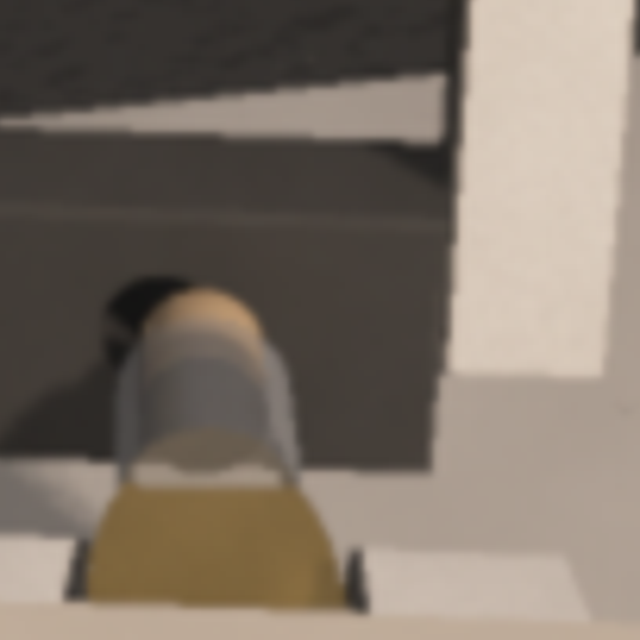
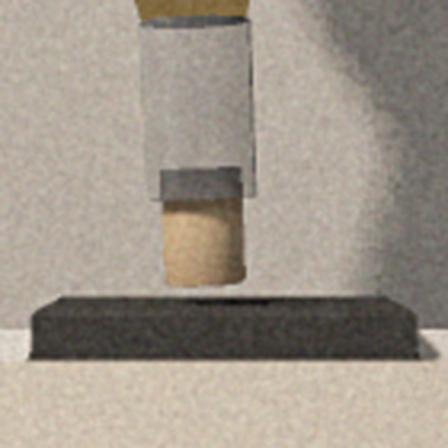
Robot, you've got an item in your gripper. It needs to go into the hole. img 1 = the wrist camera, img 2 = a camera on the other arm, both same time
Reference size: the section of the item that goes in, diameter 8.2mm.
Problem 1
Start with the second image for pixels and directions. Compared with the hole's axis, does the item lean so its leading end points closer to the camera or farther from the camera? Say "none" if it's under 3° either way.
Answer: none
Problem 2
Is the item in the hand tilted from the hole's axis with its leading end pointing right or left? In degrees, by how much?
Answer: 2° right
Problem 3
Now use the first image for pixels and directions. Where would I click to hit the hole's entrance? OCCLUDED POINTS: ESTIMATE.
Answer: (161, 332)
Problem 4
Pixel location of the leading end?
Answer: (200, 346)
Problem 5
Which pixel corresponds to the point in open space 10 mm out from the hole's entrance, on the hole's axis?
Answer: (155, 395)
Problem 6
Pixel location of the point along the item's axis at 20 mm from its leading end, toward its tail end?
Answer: (207, 473)
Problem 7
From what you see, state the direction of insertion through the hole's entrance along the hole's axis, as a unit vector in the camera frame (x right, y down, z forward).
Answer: [0.02, -0.50, 0.86]
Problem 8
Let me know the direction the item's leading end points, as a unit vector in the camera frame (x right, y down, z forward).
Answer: [-0.02, -0.47, 0.88]
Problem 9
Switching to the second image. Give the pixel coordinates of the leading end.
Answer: (205, 283)
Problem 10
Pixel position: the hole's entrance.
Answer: (232, 303)
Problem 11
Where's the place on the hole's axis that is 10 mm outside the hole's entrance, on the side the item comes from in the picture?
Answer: (232, 203)
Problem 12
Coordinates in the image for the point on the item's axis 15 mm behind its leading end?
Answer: (199, 132)
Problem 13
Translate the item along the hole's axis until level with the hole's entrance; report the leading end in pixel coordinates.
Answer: (205, 303)
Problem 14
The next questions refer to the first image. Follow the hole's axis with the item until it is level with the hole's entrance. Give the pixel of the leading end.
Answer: (201, 334)
